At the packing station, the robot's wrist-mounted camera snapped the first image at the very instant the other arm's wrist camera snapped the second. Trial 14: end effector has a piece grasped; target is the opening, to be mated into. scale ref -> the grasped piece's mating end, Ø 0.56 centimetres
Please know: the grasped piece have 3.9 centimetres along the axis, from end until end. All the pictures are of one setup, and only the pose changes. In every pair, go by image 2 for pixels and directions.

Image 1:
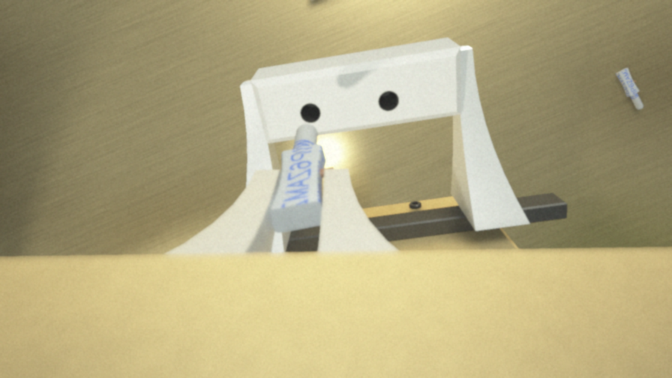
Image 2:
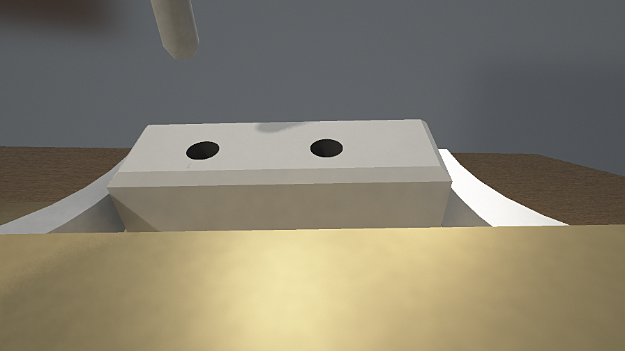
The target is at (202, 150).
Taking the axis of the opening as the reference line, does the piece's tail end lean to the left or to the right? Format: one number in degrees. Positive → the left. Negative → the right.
0

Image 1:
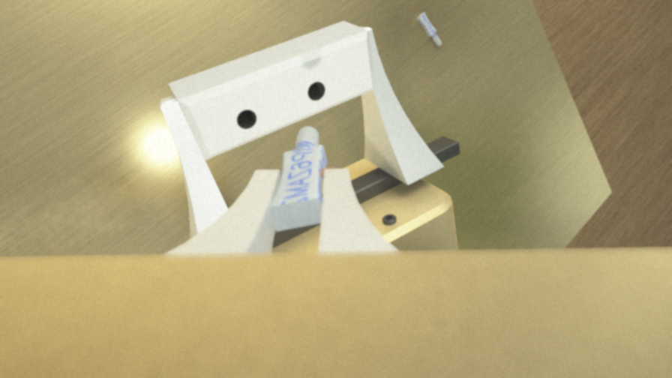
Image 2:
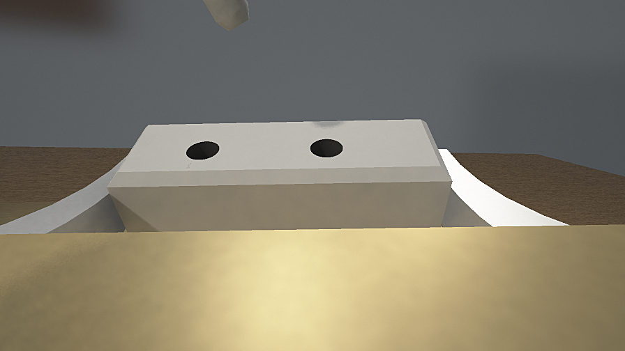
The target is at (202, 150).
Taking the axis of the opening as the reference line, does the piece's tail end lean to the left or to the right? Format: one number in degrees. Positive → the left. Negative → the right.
22
